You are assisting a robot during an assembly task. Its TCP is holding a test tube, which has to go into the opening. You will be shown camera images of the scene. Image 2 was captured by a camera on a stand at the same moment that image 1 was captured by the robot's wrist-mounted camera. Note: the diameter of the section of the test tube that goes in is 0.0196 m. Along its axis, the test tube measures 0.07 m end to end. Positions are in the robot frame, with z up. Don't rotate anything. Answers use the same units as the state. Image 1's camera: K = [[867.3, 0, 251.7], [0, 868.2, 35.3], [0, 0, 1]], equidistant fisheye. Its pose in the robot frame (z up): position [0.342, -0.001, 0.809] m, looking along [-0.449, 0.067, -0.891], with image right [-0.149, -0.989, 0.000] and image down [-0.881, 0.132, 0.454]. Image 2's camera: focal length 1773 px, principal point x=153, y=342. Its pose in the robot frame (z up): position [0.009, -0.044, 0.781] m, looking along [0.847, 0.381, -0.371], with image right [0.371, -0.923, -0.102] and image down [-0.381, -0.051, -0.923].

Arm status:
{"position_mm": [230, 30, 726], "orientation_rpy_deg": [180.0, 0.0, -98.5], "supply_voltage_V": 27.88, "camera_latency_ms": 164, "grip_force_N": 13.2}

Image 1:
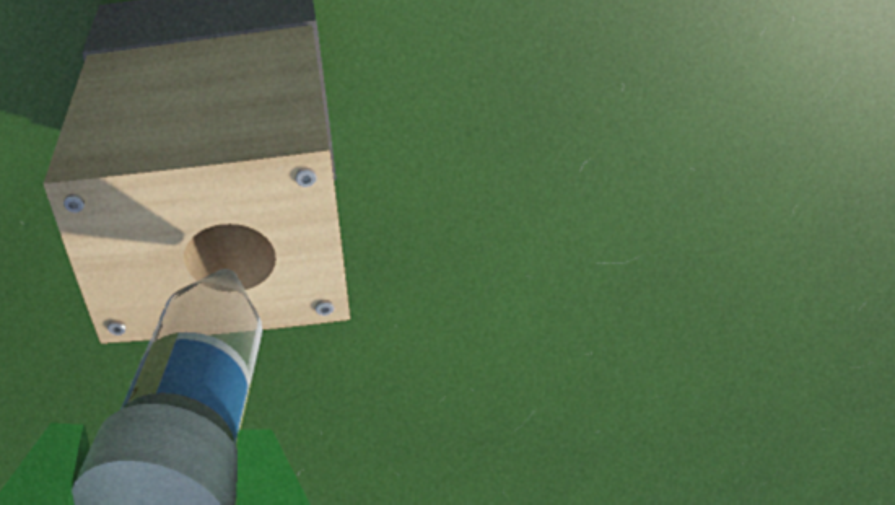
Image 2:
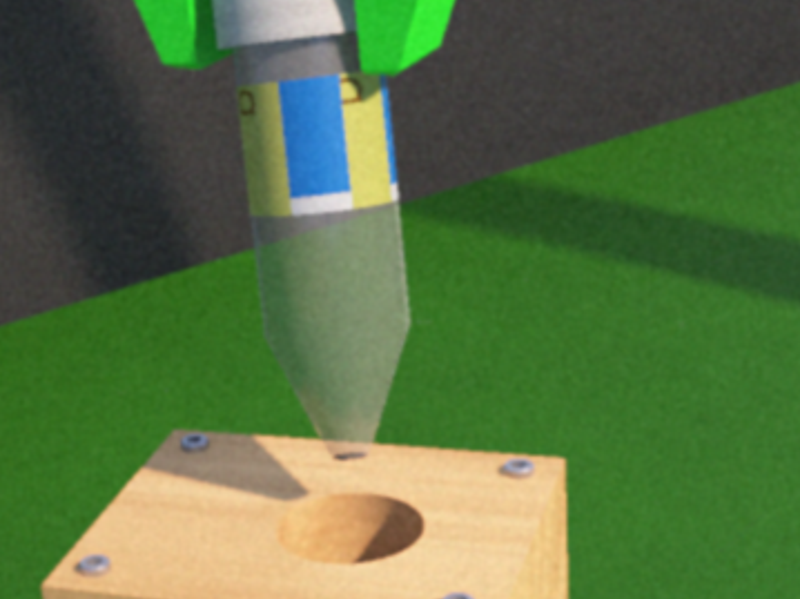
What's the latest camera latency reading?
164 ms

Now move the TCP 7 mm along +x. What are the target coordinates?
[237, 30, 726]

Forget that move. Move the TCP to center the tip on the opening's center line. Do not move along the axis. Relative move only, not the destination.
[-3, 0, 0]
